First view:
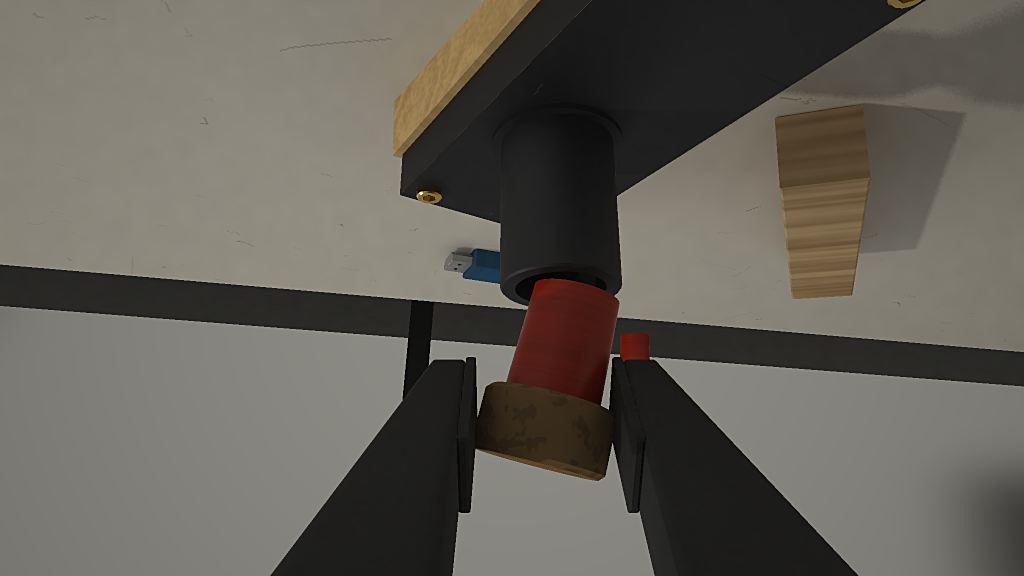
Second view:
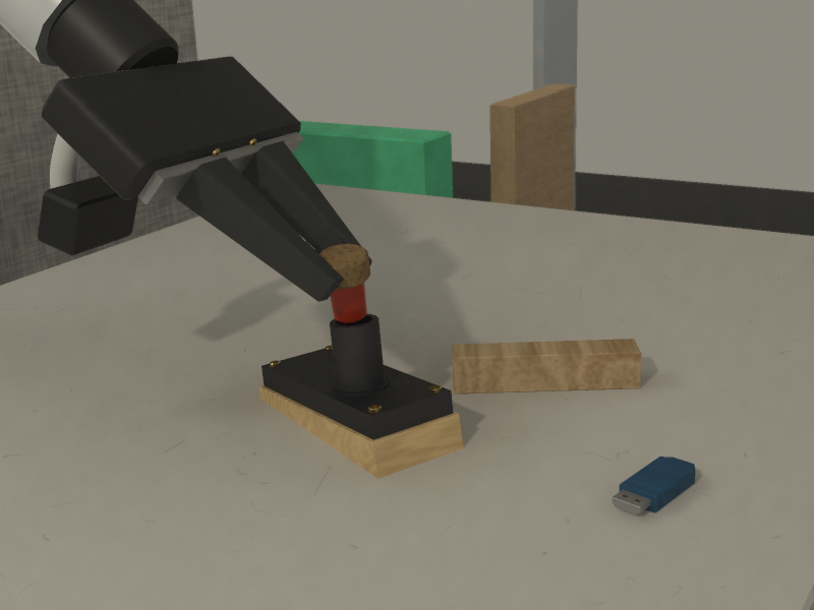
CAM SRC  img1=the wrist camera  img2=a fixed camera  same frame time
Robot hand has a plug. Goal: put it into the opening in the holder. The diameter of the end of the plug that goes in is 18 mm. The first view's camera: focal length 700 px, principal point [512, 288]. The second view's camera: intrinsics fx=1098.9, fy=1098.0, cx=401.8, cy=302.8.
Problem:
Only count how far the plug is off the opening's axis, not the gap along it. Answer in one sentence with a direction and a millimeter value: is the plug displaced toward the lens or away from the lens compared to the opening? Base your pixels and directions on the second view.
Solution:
It is displaced 4.0 mm away from the lens.

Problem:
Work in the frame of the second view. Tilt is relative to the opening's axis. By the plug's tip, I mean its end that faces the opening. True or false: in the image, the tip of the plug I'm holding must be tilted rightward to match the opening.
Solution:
False

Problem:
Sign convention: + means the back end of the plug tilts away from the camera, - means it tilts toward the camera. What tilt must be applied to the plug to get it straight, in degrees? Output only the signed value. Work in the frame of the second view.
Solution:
+15

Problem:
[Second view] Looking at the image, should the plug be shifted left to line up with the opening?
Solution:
No

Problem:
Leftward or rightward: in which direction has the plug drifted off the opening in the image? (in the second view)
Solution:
Leftward
